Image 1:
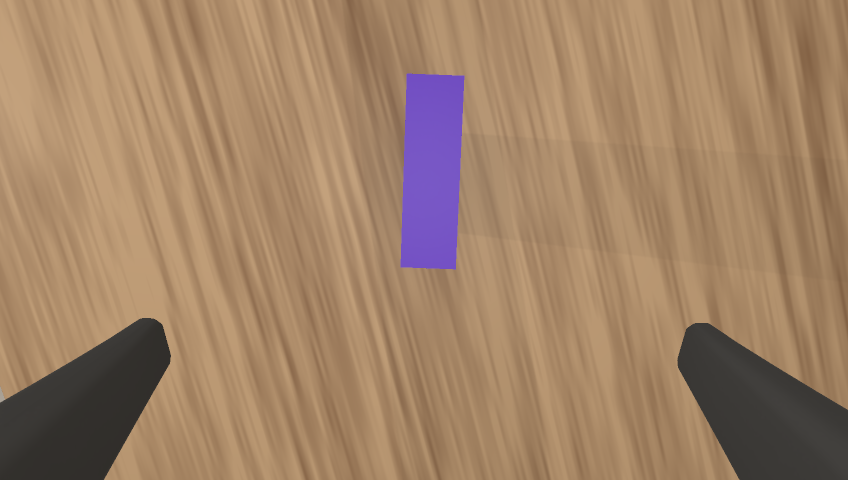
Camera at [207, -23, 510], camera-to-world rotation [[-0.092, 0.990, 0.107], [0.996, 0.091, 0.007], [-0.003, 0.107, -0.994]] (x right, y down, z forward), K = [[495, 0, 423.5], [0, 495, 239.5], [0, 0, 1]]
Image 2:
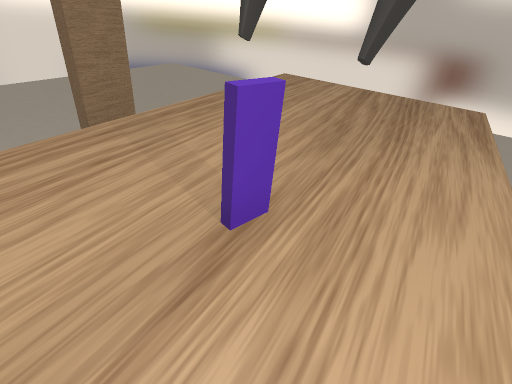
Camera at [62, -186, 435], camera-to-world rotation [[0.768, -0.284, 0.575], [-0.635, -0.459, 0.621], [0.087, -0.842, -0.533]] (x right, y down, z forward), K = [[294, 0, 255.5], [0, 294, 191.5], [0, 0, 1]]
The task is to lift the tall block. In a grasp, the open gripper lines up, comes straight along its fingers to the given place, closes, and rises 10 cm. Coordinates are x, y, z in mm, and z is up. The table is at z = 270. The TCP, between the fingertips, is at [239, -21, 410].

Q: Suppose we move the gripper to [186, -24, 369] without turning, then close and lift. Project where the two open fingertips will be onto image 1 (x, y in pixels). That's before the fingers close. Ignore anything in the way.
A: [237, 108] and [620, 111]

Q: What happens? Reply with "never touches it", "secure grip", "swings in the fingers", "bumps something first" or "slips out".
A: secure grip

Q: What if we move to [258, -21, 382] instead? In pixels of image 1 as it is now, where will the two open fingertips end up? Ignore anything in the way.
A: [219, 377] and [616, 380]

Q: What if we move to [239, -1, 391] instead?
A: [286, 323] and [720, 327]
